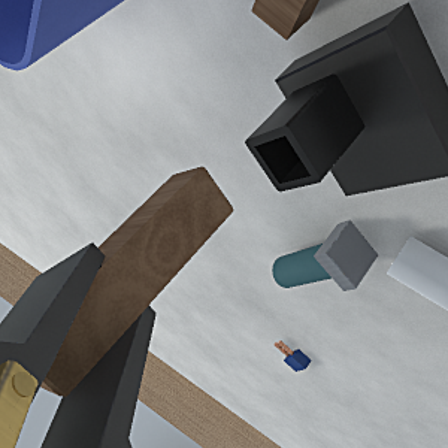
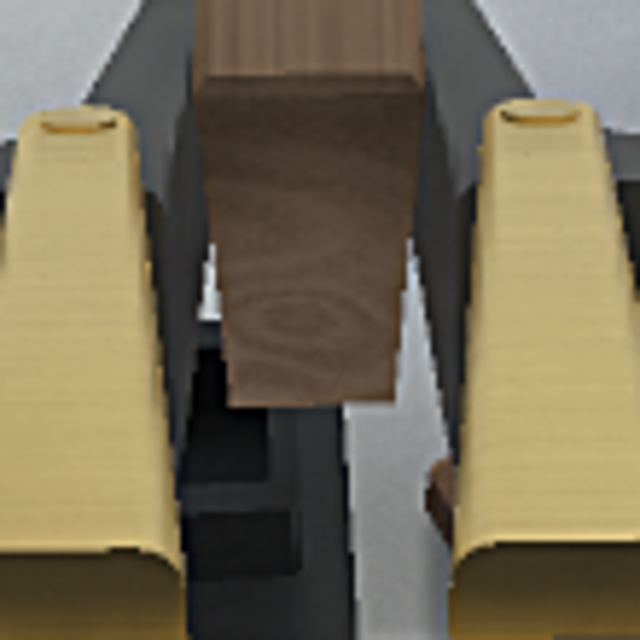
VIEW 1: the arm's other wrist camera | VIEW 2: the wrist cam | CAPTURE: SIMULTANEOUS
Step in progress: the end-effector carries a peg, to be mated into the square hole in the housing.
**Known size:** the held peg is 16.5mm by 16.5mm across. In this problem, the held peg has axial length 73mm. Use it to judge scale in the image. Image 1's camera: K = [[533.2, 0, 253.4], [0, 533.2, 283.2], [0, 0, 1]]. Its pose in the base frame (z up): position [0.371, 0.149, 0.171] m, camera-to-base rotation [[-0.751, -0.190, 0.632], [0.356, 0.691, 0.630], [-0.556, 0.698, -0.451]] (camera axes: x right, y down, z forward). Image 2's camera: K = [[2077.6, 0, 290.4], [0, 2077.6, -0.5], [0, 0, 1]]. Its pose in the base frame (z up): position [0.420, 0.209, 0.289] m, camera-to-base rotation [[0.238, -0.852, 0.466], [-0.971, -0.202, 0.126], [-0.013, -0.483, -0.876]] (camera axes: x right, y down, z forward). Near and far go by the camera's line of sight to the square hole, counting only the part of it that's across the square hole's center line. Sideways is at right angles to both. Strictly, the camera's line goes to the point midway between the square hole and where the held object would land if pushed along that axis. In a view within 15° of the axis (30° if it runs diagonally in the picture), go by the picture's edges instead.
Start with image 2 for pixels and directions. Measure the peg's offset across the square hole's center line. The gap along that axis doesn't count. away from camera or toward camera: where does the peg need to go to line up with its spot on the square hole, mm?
away from camera, 3.5 mm

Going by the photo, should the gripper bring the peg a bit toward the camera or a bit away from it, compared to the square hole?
A bit away from the camera, 3.5 mm.

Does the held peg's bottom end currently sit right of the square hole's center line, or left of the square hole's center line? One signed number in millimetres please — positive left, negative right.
-13.4
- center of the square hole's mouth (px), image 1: x=282, y=161
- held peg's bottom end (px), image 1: x=205, y=190
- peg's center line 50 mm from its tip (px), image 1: x=92, y=306
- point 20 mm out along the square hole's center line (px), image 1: x=250, y=196
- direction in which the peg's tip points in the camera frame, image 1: [0.56, -0.70, 0.45]
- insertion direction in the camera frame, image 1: [0.56, -0.70, 0.45]
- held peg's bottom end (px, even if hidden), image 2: x=311, y=331
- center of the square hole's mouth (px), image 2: x=196, y=414
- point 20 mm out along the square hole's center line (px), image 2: x=187, y=358
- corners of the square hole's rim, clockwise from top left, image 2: x=125, y=350, x=264, y=343, x=271, y=481, x=126, y=488
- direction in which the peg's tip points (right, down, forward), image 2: [0.01, 0.48, 0.88]
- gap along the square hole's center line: 34.6 mm
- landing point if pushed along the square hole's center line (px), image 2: x=312, y=432
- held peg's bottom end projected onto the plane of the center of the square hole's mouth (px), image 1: x=266, y=126
